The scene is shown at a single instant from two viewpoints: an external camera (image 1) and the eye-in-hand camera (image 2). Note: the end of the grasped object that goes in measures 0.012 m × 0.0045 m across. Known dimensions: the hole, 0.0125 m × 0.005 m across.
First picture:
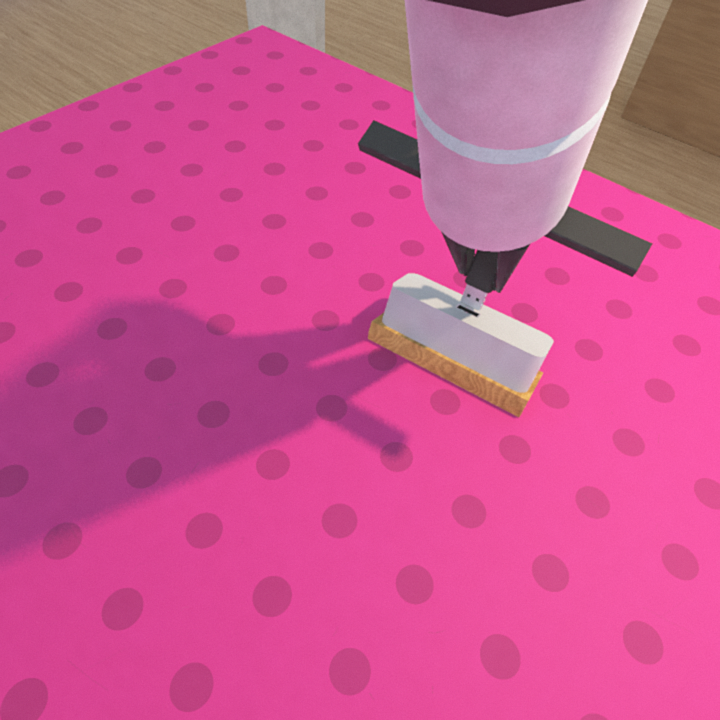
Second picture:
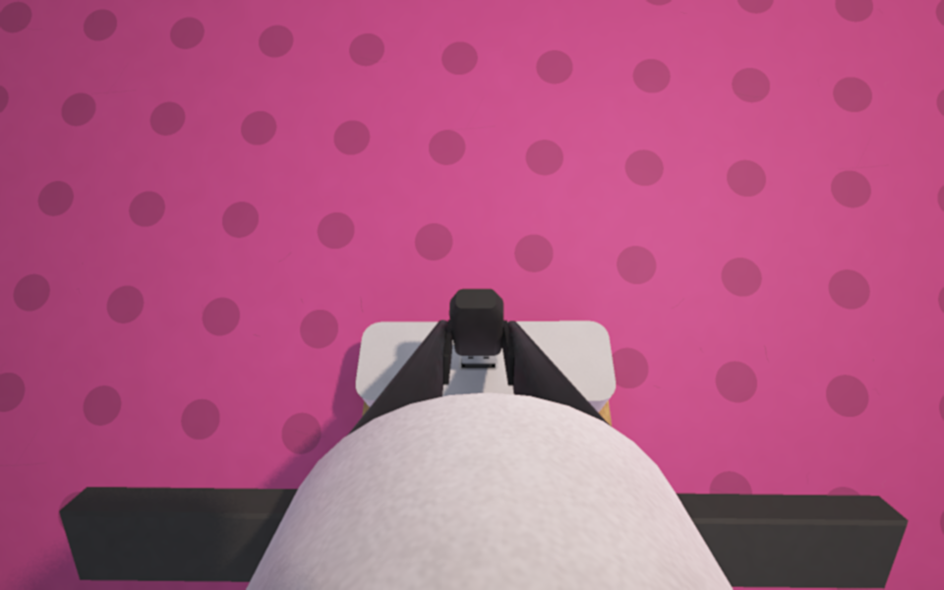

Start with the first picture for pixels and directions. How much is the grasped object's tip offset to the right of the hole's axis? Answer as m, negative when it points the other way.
+0.0002
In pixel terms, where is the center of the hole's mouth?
(468, 310)
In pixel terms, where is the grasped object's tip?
(470, 305)
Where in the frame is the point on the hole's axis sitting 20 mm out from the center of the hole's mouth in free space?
(480, 279)
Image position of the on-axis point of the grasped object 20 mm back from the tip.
(483, 273)
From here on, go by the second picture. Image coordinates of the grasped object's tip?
(478, 357)
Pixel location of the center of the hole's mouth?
(478, 361)
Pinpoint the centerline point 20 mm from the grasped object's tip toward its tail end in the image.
(477, 334)
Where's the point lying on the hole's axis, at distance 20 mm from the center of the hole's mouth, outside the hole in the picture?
(477, 339)
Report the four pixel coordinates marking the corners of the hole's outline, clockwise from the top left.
(461, 355), (495, 355), (495, 368), (461, 368)
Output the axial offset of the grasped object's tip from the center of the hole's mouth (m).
0.0037
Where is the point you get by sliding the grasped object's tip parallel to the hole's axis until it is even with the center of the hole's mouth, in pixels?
(479, 361)
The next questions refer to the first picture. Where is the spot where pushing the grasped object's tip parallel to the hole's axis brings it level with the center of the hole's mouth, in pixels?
(468, 310)
